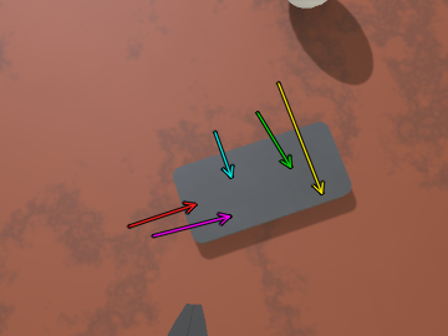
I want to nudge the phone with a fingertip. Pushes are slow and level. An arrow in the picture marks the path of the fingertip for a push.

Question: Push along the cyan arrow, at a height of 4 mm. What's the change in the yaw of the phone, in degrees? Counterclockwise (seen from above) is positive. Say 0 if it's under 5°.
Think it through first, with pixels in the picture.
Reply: The push goes from (215, 132) to (231, 176).
In the picture, it goes mostly down.
The center of mass is at (261, 182).
The push's line passes left of the center of mass.
Pushing down, left of the center of mass, turns it counterclockwise.
Answer: 18
